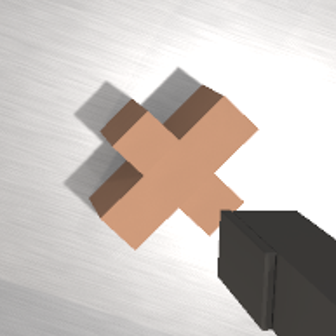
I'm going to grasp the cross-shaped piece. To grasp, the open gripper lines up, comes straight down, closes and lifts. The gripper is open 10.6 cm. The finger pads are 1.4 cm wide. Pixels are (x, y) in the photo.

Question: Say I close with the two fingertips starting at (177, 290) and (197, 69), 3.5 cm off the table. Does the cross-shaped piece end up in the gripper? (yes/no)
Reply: no
